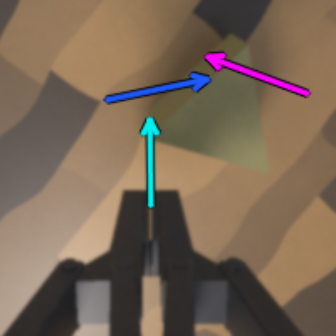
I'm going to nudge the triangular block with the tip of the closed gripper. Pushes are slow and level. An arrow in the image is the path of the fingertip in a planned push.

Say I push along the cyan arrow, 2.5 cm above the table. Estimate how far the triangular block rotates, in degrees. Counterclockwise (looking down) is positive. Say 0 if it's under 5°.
-30
